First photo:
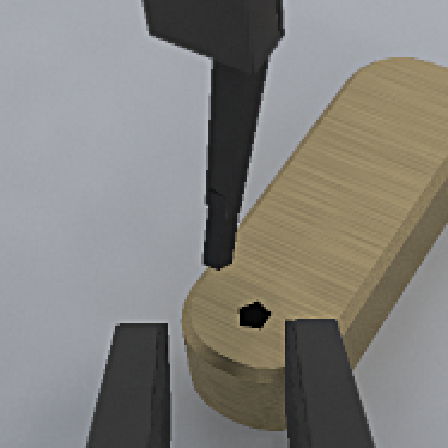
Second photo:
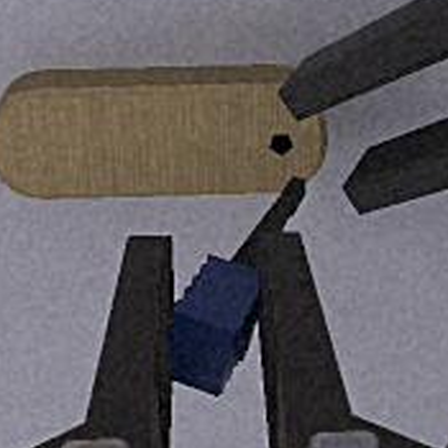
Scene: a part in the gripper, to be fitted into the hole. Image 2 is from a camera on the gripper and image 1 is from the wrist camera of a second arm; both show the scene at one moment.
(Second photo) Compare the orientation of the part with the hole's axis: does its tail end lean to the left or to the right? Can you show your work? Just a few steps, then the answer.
Leading end at (297, 185)
50 mm back along its center line: (220, 312)
If it were straight, that would be at (325, 324)
The difference has a component of 100.6 px to the left
At about 7.35 px/mm, that's 100.6 / 7.35 = 13.7 mm
Its tail end leans asin(13.7 / 50) = 16° that way, so its leading end points to the right
Answer: left
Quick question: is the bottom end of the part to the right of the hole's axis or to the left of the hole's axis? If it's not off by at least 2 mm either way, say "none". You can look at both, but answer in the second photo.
none
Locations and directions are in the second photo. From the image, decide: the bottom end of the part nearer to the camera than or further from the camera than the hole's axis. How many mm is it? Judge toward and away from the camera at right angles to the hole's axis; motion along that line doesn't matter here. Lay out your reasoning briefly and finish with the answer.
The second photo: leading end at (297, 185), hole at (281, 143)
The first photo: leading end at (216, 260), hole at (253, 315)
Let g be the gap along the axis, d the offset away from the second photo's camera, and s the offset to the right in the second photo
s ≈ 1.4 mm
In the second photo it looks 7.7 mm out along the axis: 0.35 g + 0.94 d - 0.01 s = 7.7
In the first photo it looks 7.2 mm out along the axis: 0.57 g + 0.35 d - 0.74 s = 7.2
Solving: g = 12.2 mm, d = 3.7 mm
Answer: further, 3.7 mm
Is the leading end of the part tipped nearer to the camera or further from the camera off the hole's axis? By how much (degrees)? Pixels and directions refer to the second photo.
further, 4 degrees
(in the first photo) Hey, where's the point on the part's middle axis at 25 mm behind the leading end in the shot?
(236, 90)
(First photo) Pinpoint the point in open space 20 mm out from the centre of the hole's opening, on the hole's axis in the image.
(244, 219)
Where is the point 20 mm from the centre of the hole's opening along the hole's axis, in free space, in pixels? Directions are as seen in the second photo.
(288, 185)
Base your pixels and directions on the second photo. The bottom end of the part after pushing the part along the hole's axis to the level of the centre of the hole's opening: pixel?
(292, 161)
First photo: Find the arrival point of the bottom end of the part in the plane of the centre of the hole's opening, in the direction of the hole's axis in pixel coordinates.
(223, 316)
